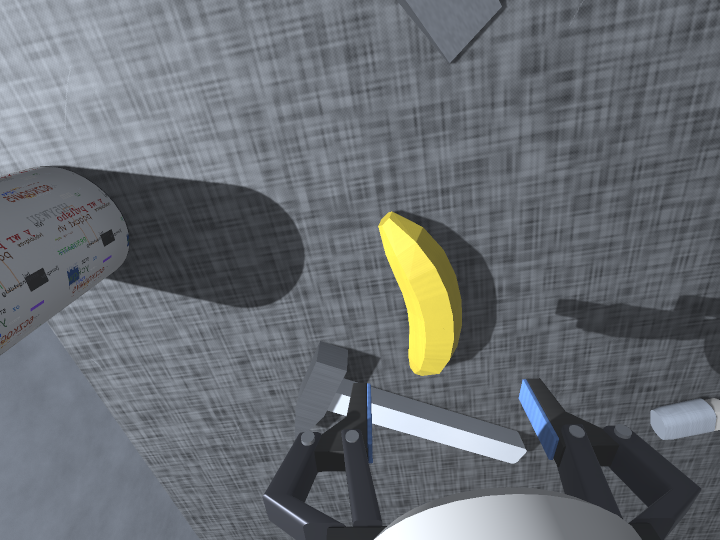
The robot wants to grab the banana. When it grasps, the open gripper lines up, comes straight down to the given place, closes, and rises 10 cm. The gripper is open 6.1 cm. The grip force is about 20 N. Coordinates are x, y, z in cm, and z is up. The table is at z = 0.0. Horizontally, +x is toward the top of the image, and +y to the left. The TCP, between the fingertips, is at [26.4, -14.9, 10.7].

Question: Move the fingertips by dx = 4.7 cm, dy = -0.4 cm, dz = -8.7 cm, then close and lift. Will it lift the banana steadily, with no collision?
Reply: No.

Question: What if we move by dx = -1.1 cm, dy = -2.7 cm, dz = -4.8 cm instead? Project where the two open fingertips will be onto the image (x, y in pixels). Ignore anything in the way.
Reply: [419, 339] and [532, 336]

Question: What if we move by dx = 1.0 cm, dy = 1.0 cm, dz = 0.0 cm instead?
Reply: [346, 373] and [499, 368]
